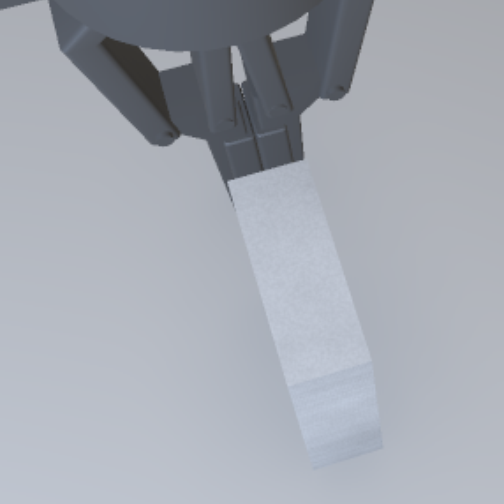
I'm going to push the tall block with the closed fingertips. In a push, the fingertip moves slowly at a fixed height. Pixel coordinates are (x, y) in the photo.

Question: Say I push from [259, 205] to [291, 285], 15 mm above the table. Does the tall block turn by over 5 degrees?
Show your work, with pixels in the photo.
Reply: In the photo, it goes mostly down.
The center of mass is at [310, 323]. Projected to the push's height, it's at [316, 351].
The push's line passes through the center of mass.
Pushing down, through the center of mass, slides it with almost no turn.
Answer: No
